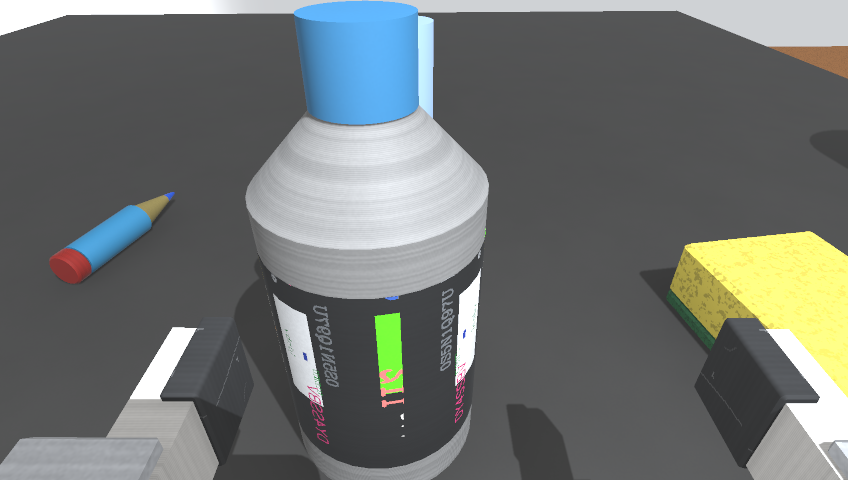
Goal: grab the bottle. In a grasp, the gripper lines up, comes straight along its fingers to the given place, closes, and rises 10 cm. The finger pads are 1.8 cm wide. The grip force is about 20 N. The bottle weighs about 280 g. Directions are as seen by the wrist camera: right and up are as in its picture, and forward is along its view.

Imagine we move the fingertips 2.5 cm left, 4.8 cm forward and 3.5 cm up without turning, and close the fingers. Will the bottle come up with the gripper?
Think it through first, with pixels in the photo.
Open fingertips: (222, 204) and (536, 204)
Their height above the table: 8.8 cm
Way in: clear.
The fingers overlap it by 4.2 cm from their tips.
Width at the pads: 6.5 cm
Once gripped, the pads press on it head-on.
Weight: about 280 g
Center of mass: (378, 296)
The pads can hold that.
Answer: Yes

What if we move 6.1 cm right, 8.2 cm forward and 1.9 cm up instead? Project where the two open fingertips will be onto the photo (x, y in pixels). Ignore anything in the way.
(485, 251) and (742, 252)

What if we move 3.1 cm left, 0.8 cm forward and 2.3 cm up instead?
(118, 242) and (548, 242)
